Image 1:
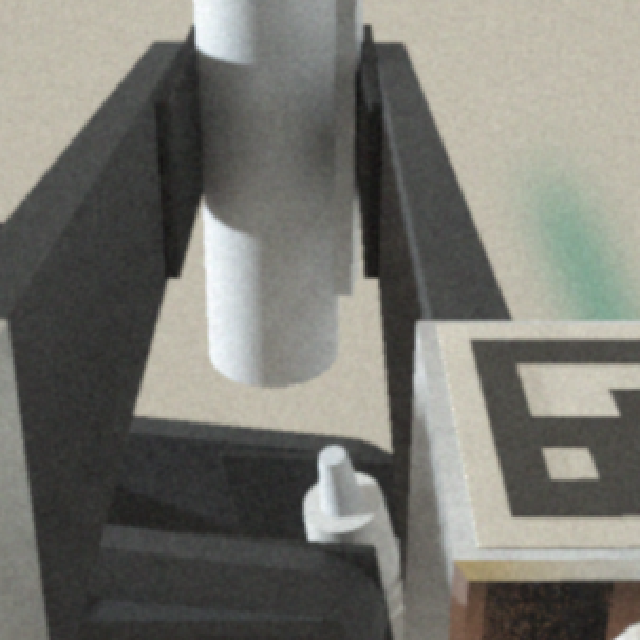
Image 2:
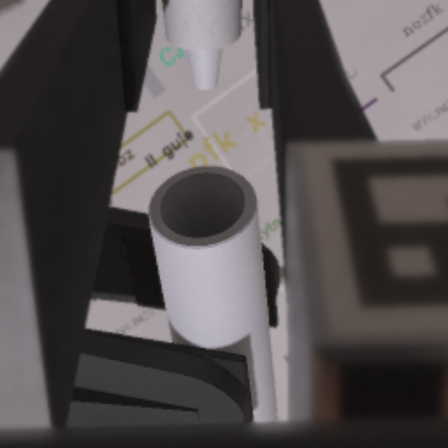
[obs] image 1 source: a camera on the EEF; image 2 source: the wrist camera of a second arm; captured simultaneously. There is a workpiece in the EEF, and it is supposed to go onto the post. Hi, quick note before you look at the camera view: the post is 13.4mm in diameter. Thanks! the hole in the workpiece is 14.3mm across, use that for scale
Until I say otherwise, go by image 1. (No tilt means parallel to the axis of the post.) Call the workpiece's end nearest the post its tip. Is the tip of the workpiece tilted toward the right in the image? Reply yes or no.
no
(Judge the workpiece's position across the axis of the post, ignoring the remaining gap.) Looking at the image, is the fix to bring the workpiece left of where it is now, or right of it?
The fix is to bring it right.
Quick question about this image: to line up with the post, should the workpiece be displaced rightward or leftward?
It should be displaced rightward.
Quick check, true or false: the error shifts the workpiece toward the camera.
False
